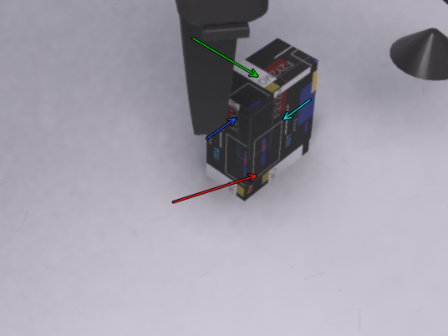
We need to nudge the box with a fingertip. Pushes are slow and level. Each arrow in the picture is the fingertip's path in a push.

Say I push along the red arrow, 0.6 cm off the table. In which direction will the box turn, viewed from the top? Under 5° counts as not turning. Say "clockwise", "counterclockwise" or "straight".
counterclockwise
